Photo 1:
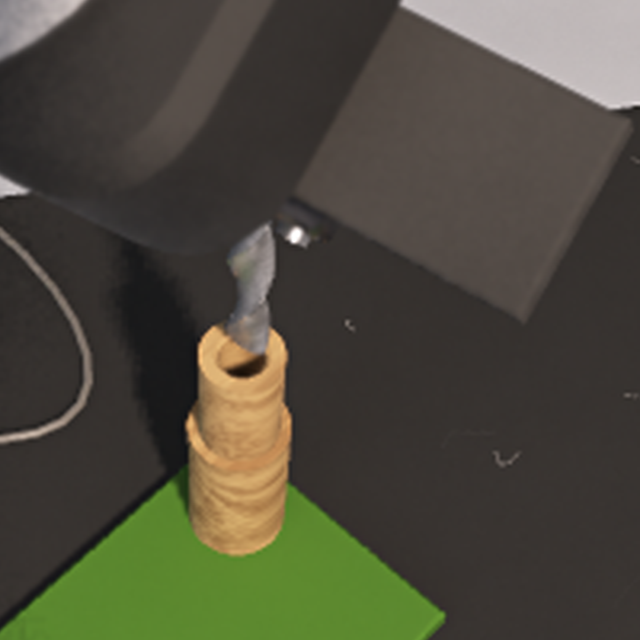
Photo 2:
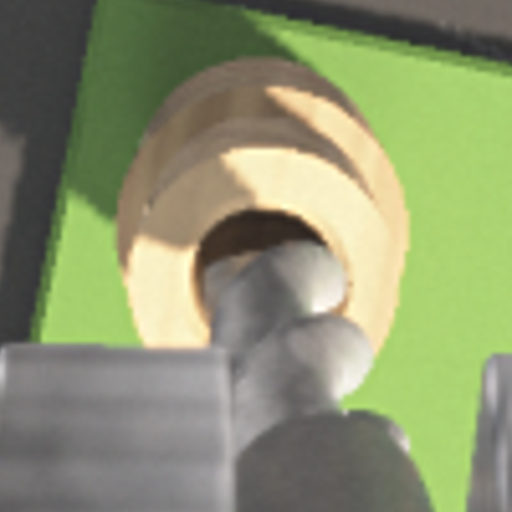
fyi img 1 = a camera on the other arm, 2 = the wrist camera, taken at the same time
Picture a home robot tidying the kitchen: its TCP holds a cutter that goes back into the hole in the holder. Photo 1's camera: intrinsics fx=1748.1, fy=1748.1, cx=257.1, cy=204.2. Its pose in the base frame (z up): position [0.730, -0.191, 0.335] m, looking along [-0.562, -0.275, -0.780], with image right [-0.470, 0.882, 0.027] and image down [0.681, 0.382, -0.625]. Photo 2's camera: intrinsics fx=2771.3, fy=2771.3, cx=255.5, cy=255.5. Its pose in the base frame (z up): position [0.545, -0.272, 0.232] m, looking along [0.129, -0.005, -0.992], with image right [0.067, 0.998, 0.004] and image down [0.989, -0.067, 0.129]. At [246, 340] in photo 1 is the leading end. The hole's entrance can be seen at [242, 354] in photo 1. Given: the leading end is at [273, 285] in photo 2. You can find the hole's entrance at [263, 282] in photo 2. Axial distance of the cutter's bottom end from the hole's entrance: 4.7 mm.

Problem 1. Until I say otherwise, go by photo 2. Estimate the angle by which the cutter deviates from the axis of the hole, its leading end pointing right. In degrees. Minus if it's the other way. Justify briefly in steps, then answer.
Leading end at [273, 285]
50 mm back along its center line: [319, 496]
If it were straight, that would be at [285, 455]
The difference has a component of 33.9 px right
At about 24.31 px/mm, that's 33.9 / 24.31 = 1.4 mm
Its back end leans asin(1.4 / 50) = 2° that way, so its leading end points left
Answer: -2

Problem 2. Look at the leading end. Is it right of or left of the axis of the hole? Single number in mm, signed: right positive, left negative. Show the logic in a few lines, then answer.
Leading end at [273, 285], hole at [263, 282]
Gap along the axis ≈ 4.7 mm
Pushed straight in, it lands at [272, 274]
Its miss has a component of 8.9 px right
Scale that way ≈ 16.48 px/mm
Offset = 8.9 / 16.48 = 0.5 mm
Answer: 0.5
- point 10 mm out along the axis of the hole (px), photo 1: [243, 323]
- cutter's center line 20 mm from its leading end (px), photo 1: [249, 279]
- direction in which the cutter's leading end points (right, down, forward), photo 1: [-0.03, 0.59, 0.81]
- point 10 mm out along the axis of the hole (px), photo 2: [264, 306]
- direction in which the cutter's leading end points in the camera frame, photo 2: [-0.03, -0.16, 0.99]
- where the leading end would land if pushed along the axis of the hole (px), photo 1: [245, 354]
